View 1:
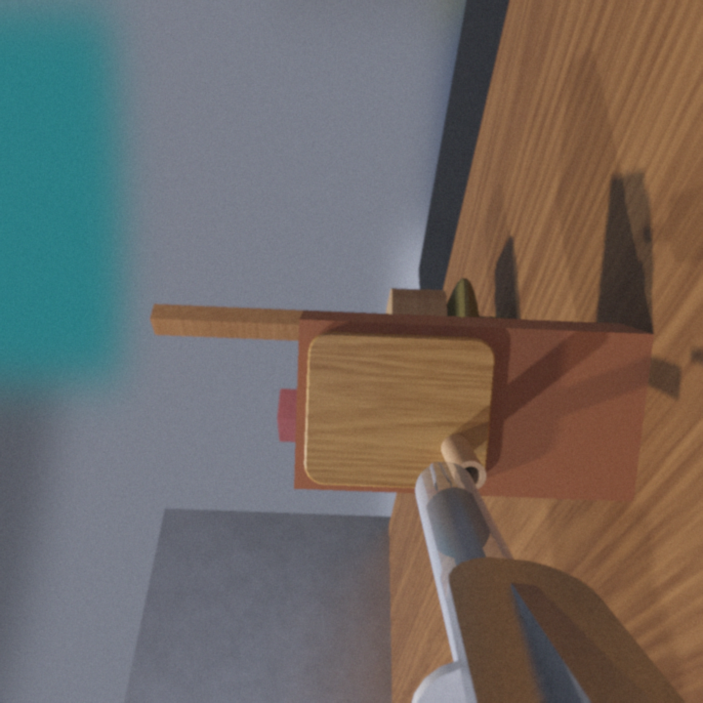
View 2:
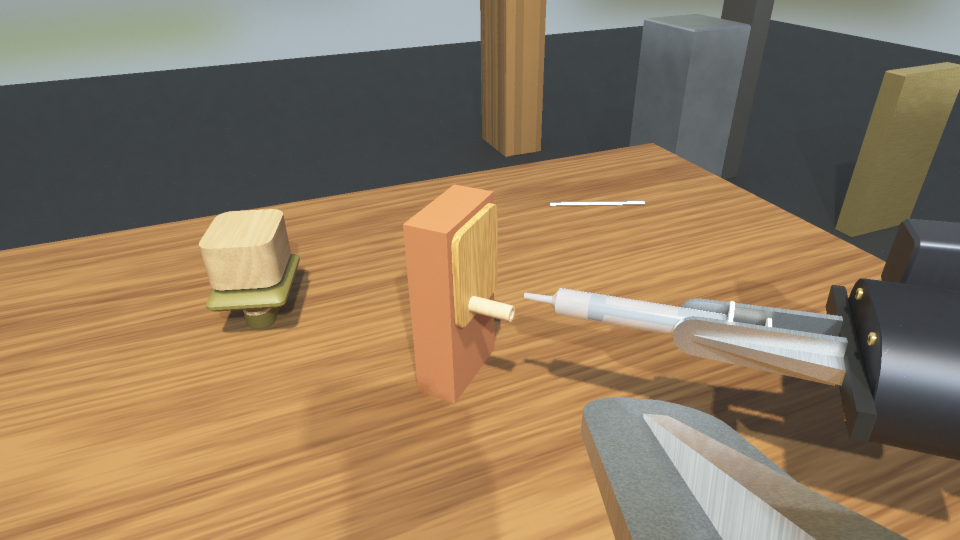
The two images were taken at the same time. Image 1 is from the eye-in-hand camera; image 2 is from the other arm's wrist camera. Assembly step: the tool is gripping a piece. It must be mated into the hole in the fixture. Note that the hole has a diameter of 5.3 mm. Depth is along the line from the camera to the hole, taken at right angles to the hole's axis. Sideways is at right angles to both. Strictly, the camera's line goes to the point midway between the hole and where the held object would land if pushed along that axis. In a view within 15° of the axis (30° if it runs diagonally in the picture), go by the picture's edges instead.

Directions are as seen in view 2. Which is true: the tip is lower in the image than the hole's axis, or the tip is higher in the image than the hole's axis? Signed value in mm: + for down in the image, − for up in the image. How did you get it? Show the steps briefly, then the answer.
Tip at (524, 295), hole at (511, 313)
Gap along the axis ≈ 4.9 mm
Pushed straight in, it lands at (515, 293)
Its miss has a component of 20.7 px up in the image
Scale that way ≈ 2.08 px/mm
Offset = 20.7 / 2.08 = 10.0 mm
Answer: -10.0

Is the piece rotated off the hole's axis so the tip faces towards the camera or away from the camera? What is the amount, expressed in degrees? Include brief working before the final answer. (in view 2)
If it were straight, the piece would be seen about 73° from end-on
It's seen about 74° from end-on
Its rear end leans 74 - 73 = 1° away from the camera, so its tip points towards the camera
Answer: towards, 1 degree

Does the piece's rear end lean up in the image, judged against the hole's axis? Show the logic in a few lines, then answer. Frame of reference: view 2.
Tip at (524, 295)
50 mm back along its center line: (631, 313)
If it were straight, that would be at (629, 321)
The difference has a component of 7.8 px up in the image
At about 2.24 px/mm, that's 7.8 / 2.24 = 3.5 mm
Its rear end leans asin(3.5 / 50) = 4° that way, so its tip points down in the image
Answer: yes

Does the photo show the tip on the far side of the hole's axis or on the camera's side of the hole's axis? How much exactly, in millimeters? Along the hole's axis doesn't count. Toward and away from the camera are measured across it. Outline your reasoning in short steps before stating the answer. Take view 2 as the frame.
View 2: tip at (524, 295), hole at (511, 313)
View 1: tip at (436, 467), hole at (470, 476)
Let g be the gap along the axis, d the offset away from view 2's camera, and s the offset downward in view 2
s ≈ -9.9 mm
In view 2 it looks 3.8 mm out along the axis: 0.95 g + 0.31 d + 0.01 s = 3.8
In view 1 it looks -6.2 mm across the axis (right is positive): 0.92 d + 0.39 s = -6.2
Solving: g = 4.9 mm, d = -2.5 mm
Answer: camera's side, 2.5 mm
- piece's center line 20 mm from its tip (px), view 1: (446, 495)
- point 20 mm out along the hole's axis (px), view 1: (488, 510)
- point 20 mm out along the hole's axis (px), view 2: (551, 324)
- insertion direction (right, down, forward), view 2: [-0.90, -0.21, 0.38]
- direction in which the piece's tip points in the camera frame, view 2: [-0.93, -0.15, 0.35]
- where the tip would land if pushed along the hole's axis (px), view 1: (433, 460)
